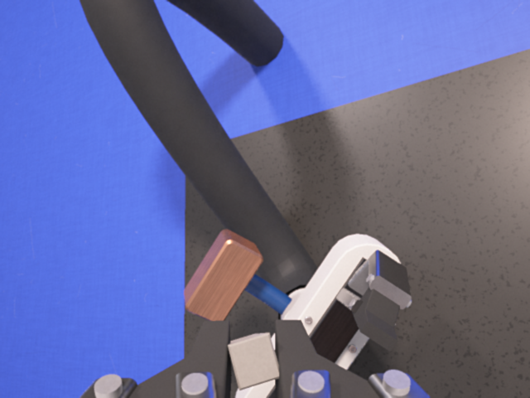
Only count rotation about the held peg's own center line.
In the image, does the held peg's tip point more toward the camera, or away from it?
away
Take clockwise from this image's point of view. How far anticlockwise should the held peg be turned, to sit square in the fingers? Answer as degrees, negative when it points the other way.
-15
